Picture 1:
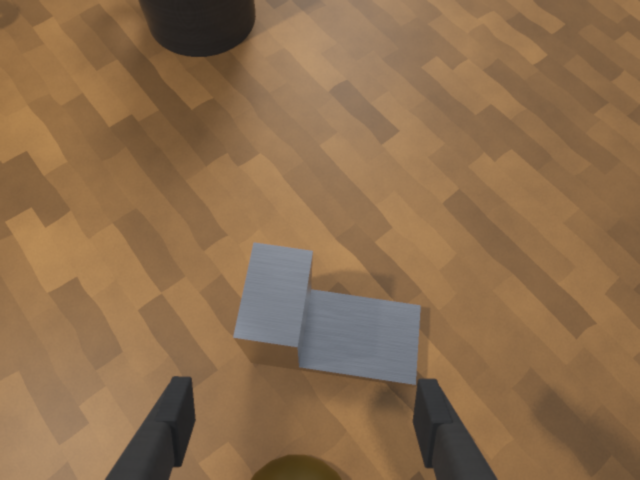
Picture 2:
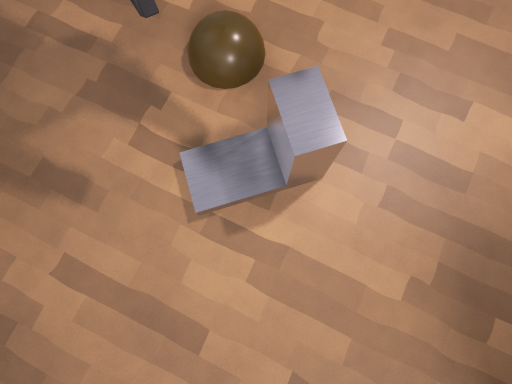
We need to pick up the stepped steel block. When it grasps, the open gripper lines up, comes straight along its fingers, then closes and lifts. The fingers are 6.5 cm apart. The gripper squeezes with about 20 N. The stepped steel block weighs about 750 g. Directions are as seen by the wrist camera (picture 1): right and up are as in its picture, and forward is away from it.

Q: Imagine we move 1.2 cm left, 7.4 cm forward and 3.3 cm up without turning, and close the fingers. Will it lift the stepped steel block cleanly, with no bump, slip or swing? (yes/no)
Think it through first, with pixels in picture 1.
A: Open fingertips: (210, 270) and (354, 272)
Their height above the table: 5.0 cm
Way in: clear.
The fingers overlap it by 3.1 cm from their tips.
Width at the pads: 2.7 cm
Once gripped, the pads press on it head-on.
Weight: about 750 g
Center of mass: (303, 320)
The pads can hold that.
Answer: yes
